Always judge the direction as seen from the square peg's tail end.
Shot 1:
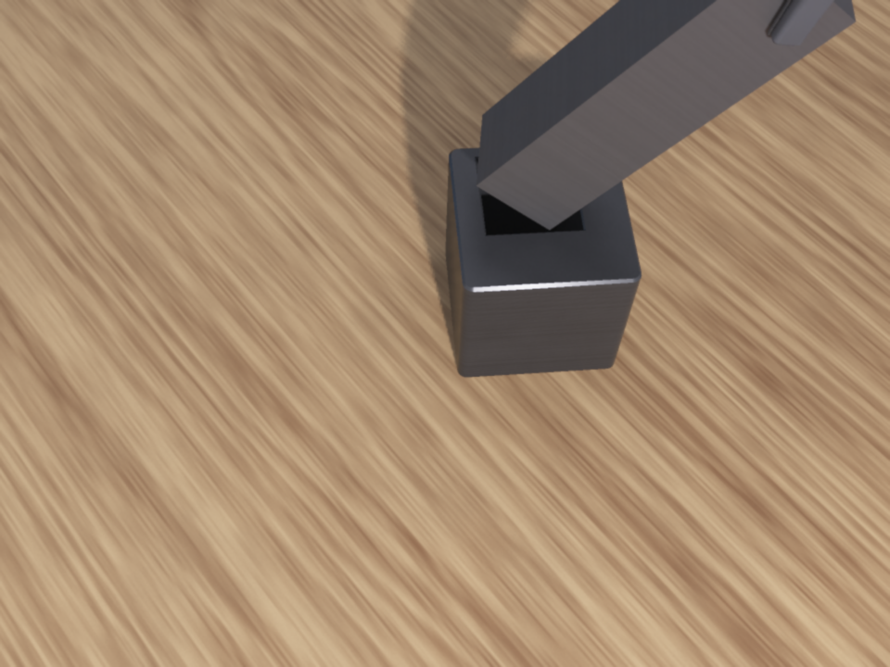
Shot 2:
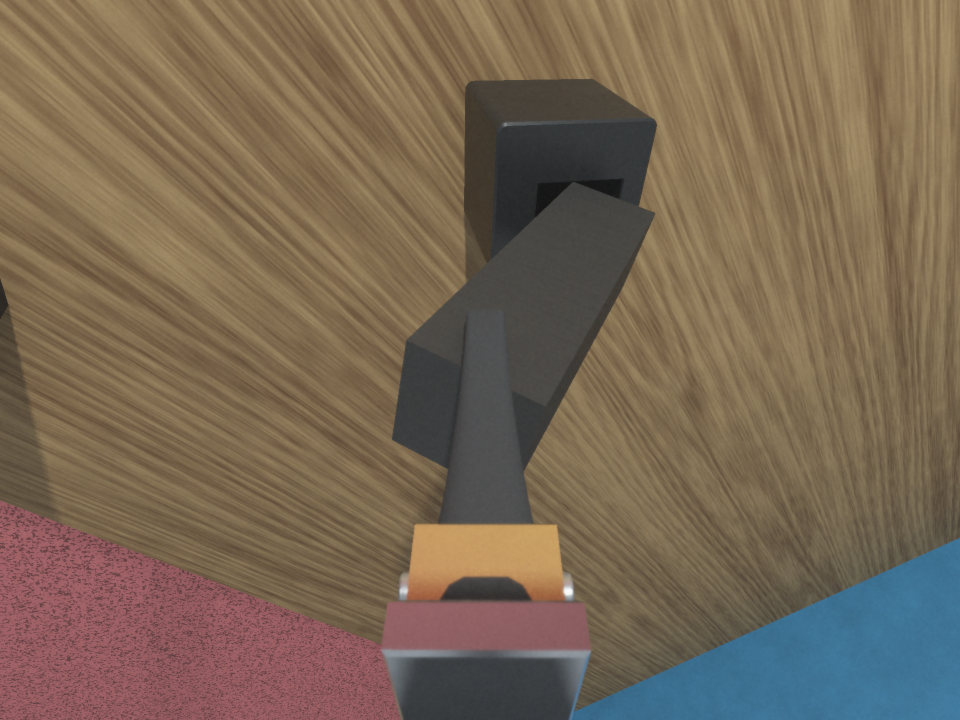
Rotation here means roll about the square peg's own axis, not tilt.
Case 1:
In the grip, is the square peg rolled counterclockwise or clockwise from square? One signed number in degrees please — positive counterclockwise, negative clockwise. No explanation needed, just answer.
-11.2
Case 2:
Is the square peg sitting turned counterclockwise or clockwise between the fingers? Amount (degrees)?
clockwise, 11.2°
